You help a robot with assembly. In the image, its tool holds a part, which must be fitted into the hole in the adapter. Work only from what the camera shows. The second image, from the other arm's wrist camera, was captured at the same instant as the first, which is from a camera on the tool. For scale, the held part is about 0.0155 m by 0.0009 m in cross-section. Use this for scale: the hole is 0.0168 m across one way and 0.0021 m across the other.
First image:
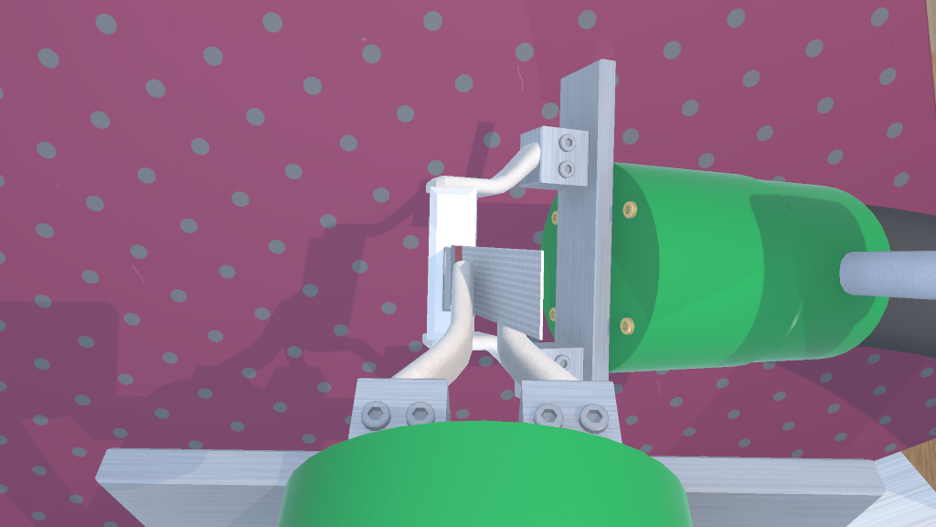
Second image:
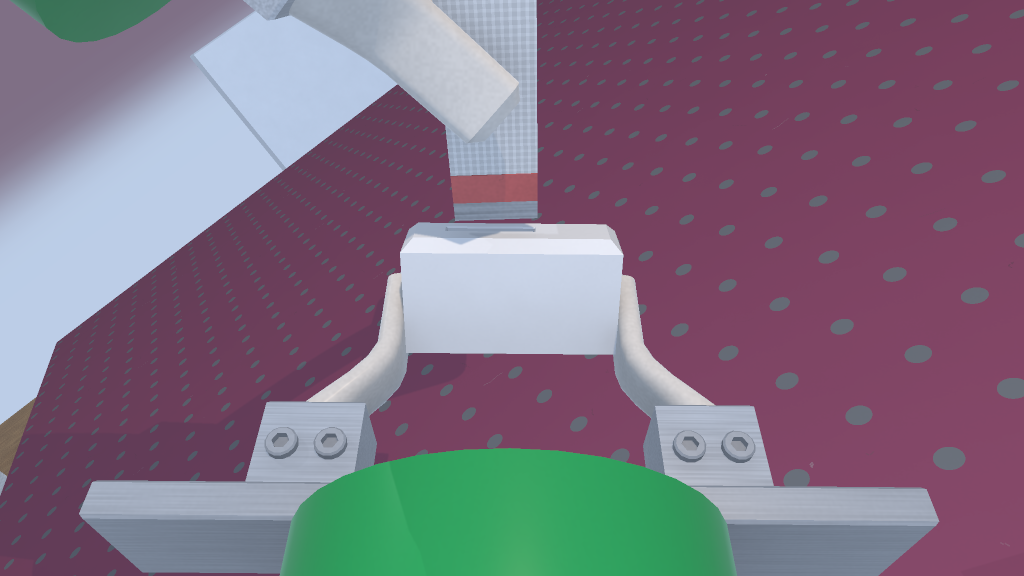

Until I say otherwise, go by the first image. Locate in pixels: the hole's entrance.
(447, 279)
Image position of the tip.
(452, 275)
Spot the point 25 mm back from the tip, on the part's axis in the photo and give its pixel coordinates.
(481, 281)
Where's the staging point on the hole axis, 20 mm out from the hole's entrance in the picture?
(442, 281)
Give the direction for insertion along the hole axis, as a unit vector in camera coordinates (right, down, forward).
[0.03, 0.00, 1.00]
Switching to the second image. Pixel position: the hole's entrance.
(490, 228)
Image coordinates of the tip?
(496, 218)
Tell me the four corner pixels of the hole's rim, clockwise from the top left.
(447, 226), (534, 227), (534, 231), (446, 230)
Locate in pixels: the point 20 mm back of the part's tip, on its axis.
(491, 124)
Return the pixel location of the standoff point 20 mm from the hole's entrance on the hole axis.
(490, 124)
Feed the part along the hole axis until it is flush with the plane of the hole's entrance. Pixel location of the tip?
(496, 231)
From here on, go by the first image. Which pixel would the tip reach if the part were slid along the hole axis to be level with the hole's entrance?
(452, 274)
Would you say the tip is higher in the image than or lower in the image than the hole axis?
Higher
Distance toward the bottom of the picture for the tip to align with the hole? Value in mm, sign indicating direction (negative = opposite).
+1
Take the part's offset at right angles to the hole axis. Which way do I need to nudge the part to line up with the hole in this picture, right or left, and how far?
Left, 1 mm
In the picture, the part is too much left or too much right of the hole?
Too much right
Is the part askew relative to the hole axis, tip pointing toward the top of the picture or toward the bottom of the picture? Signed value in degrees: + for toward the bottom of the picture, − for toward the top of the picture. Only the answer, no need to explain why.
-2
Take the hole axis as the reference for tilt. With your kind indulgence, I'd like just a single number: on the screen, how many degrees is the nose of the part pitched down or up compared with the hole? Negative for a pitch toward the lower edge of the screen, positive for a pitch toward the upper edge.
+2°
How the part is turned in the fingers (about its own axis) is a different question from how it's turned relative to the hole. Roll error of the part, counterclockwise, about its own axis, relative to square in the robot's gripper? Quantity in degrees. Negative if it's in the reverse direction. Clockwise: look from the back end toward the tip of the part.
0
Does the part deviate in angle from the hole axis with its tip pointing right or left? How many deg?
18 degrees left
